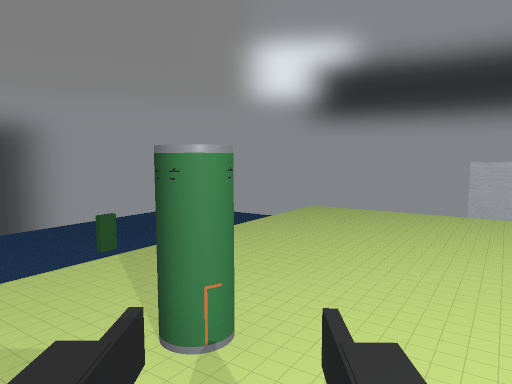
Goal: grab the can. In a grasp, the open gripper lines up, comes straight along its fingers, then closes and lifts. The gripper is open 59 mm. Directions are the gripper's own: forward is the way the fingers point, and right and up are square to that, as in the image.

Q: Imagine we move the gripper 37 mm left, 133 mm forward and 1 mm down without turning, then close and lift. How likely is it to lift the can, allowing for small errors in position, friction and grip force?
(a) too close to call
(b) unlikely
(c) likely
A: c

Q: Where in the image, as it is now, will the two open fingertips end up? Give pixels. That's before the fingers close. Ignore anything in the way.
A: (152, 243) and (237, 244)

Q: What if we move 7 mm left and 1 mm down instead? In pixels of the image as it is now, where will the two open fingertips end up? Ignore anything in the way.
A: (126, 337) and (301, 338)

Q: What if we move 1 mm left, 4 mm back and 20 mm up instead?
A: (134, 279) and (319, 280)

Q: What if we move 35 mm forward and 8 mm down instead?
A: (171, 313) and (308, 314)

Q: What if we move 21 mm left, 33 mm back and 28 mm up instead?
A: (10, 288) and (255, 289)
